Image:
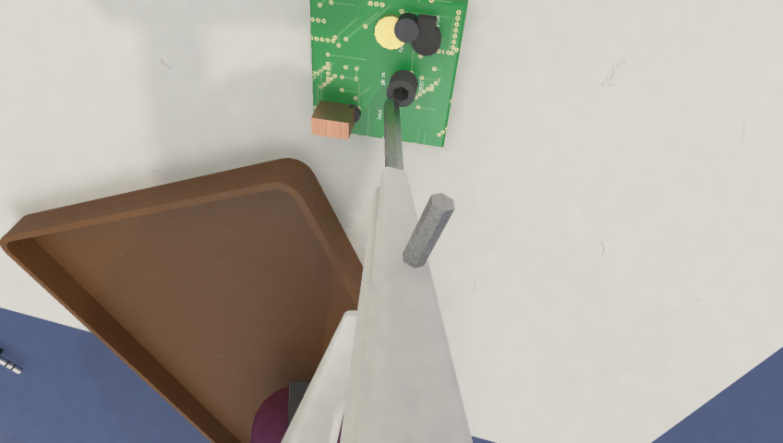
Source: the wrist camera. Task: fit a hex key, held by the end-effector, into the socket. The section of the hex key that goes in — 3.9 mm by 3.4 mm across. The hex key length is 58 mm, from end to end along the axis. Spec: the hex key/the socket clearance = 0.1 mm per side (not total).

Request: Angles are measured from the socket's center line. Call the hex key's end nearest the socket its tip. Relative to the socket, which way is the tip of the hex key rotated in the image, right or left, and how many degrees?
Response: Left, 11 degrees

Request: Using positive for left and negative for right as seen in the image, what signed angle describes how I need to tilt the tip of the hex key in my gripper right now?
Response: -11°

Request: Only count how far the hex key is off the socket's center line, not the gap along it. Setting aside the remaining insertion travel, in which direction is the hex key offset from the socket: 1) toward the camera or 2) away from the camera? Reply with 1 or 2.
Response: 2

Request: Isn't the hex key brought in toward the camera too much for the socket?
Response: No

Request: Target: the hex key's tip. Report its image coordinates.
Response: (391, 104)

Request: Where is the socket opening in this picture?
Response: (400, 94)

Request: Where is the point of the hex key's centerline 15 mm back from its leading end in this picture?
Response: (392, 140)

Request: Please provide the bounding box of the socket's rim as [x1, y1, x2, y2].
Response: [393, 86, 408, 101]

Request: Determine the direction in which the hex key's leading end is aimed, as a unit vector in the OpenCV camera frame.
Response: [-0.01, -0.70, 0.71]

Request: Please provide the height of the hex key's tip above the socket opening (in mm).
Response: 1.5

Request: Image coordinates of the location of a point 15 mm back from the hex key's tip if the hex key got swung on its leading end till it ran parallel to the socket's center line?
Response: (380, 137)

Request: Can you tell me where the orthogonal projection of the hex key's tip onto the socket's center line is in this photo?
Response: (399, 97)

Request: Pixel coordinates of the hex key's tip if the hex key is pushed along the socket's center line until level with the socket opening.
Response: (392, 101)

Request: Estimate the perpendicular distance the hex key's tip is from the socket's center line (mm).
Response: 2.9
